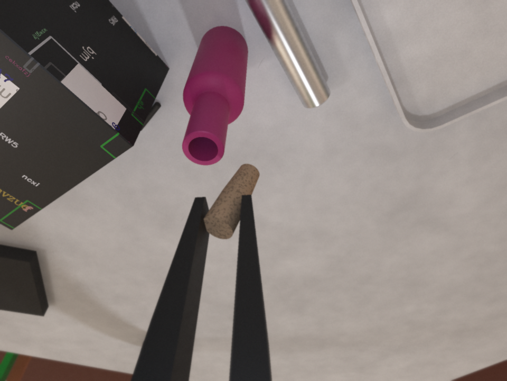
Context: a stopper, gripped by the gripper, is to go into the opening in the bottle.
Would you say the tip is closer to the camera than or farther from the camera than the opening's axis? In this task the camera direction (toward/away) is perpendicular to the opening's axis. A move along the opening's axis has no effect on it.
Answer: farther

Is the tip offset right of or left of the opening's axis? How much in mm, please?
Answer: right, 20.5 mm

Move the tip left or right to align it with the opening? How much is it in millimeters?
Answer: left, 20.5 mm

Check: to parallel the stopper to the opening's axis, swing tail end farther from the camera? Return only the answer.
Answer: no
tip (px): (249, 172)
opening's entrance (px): (203, 149)
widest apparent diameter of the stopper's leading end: 21 px
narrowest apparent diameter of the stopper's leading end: 15 px
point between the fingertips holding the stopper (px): (226, 206)
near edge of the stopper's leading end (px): (250, 164)
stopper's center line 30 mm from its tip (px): (220, 222)
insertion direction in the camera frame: [0.03, -0.69, 0.72]
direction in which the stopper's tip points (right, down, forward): [0.36, -0.66, 0.66]
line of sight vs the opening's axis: 37.4°
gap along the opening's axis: 2.8 mm
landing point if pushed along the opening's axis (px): (249, 168)
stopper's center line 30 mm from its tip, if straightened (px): (247, 225)
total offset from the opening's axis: 21.6 mm
